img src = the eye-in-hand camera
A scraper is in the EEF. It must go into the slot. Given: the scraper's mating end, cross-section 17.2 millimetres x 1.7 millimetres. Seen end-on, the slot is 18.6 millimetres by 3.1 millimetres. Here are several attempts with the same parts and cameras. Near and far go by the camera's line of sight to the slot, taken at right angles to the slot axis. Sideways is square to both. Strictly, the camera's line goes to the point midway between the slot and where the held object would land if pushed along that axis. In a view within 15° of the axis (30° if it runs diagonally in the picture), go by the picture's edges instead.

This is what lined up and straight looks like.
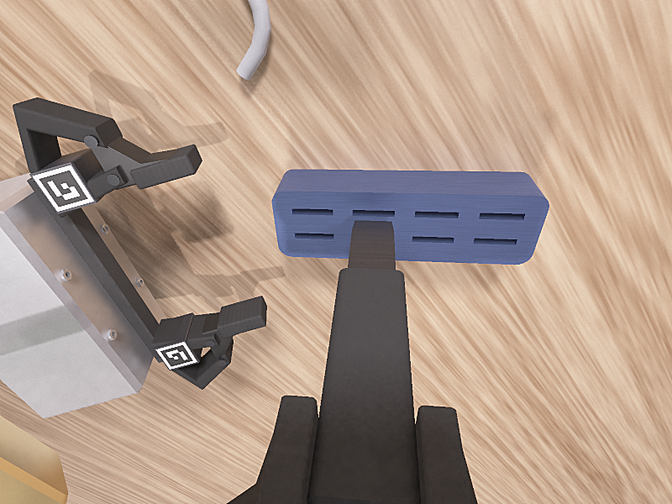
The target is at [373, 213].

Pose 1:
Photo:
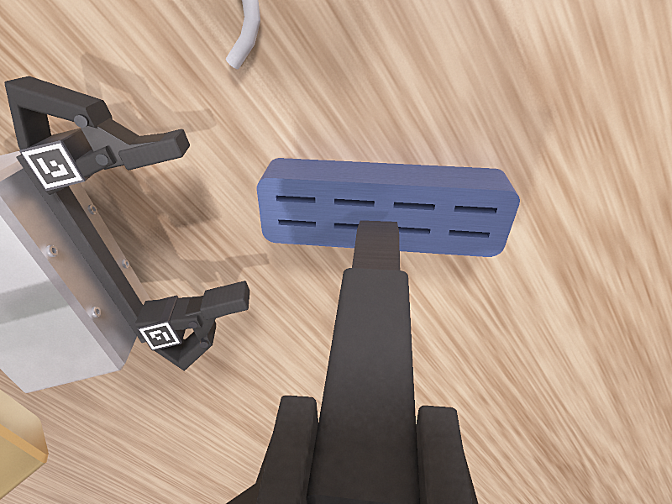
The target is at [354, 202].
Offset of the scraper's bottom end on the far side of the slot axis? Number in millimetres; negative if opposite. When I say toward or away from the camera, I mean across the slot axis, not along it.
0.3

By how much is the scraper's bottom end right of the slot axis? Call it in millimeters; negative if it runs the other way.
11.3
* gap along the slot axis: 15.0 mm

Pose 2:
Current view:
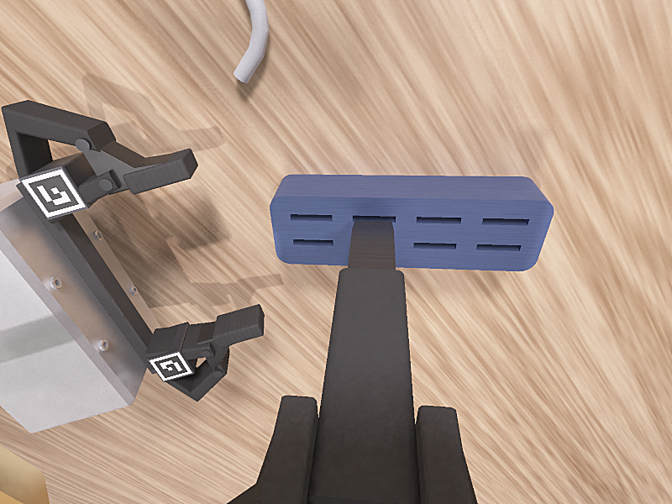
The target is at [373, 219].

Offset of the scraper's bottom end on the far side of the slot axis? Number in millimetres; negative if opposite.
0.2

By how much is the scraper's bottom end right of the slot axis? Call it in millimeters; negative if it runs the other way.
-0.3
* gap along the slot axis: 1.8 mm

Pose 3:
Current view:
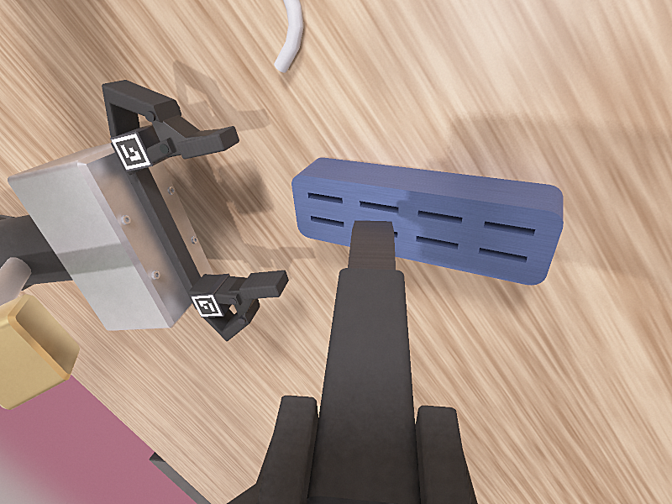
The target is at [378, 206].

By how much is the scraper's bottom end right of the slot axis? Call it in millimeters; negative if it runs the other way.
1.9
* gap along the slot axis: 12.5 mm

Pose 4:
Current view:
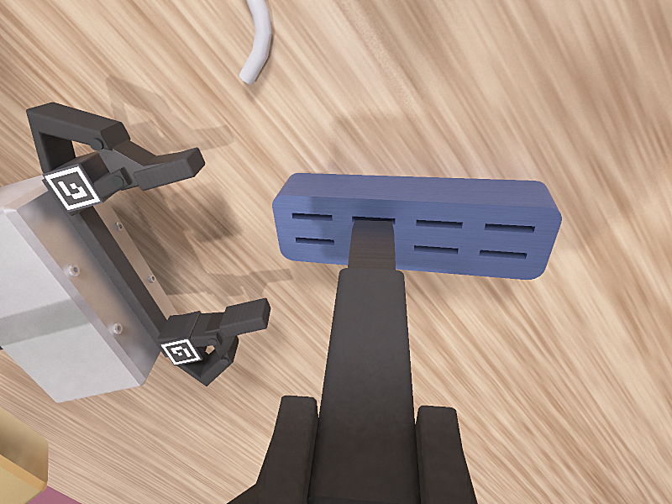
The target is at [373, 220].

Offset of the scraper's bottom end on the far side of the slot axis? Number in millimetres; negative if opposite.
0.0

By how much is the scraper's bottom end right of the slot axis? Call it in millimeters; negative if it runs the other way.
0.1
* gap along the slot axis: 1.0 mm

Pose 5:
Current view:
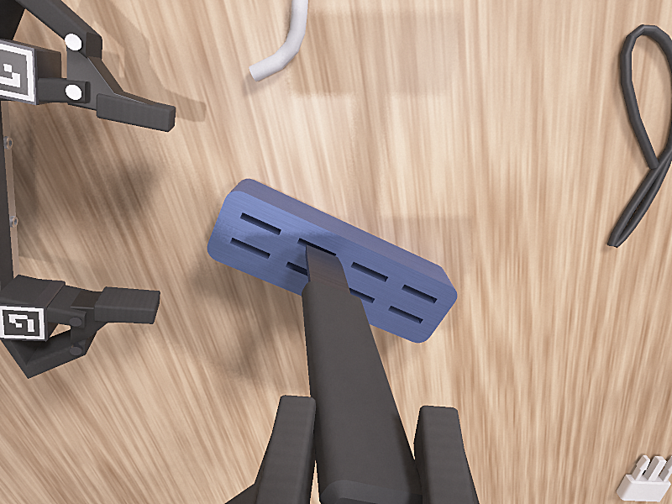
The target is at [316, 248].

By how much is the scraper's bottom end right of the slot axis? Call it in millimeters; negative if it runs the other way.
2.6
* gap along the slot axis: 3.1 mm

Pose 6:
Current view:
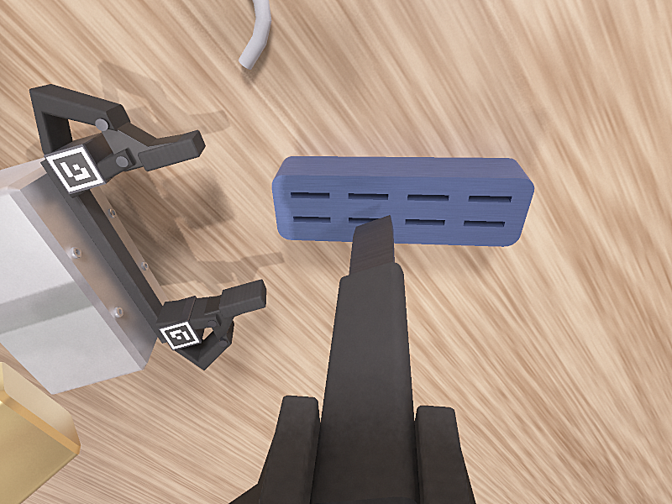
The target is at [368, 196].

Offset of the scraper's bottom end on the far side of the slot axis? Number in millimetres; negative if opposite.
2.1

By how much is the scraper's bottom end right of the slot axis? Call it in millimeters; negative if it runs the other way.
2.7
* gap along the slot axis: 18.8 mm

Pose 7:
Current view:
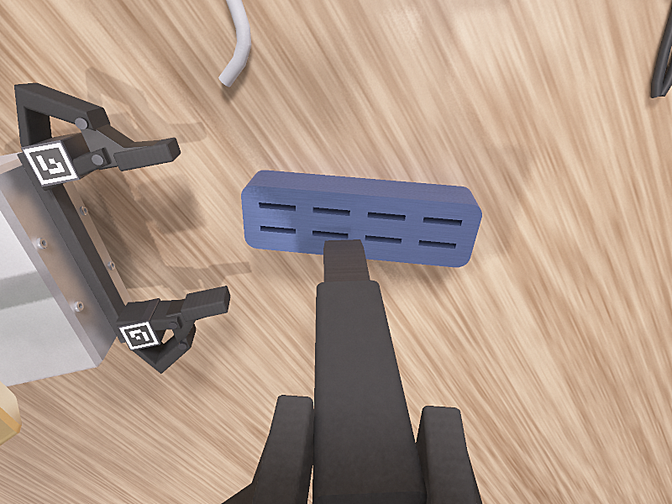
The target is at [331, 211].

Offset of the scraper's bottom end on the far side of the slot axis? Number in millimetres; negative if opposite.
1.1

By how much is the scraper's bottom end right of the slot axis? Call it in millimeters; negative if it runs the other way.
7.9
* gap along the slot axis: 24.6 mm
